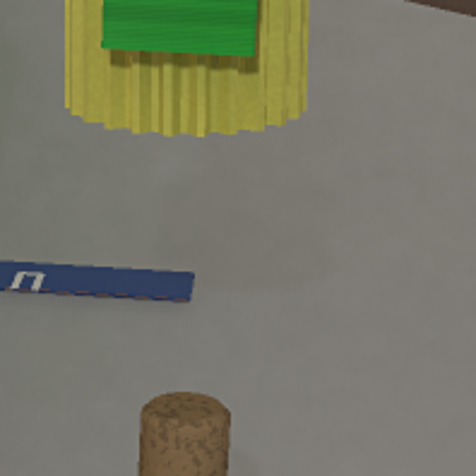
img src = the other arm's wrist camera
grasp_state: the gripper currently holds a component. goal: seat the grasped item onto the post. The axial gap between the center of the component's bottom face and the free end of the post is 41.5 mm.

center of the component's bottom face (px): (186, 104)
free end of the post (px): (186, 406)
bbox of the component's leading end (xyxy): [77, 78, 293, 133]
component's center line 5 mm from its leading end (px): (186, 69)
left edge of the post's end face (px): (149, 404)
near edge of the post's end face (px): (185, 420)
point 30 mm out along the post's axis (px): (196, 202)
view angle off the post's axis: 67°
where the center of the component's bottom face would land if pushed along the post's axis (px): (172, 381)
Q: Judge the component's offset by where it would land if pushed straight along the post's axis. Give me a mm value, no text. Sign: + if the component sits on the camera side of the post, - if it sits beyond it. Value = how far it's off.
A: -8.8
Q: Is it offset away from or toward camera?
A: Away
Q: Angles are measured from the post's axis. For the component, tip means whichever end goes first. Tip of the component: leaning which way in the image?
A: Right
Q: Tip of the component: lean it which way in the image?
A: Left
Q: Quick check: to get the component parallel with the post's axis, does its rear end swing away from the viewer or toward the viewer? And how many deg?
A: 0°
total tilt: 2°
